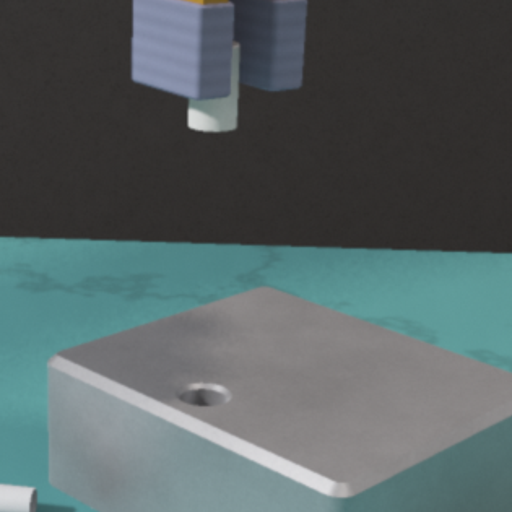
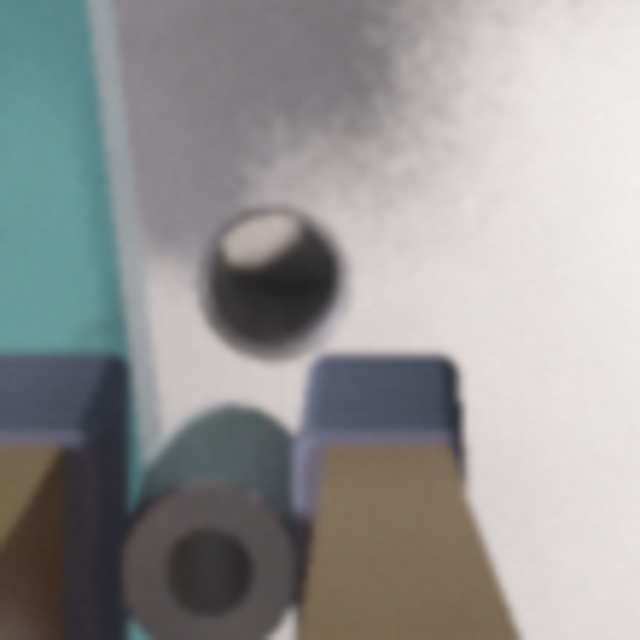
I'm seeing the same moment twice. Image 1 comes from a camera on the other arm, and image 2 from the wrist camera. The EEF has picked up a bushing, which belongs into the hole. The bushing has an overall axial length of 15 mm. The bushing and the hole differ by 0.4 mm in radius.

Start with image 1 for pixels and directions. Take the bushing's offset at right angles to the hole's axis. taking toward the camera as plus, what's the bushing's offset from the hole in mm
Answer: -0.7 mm
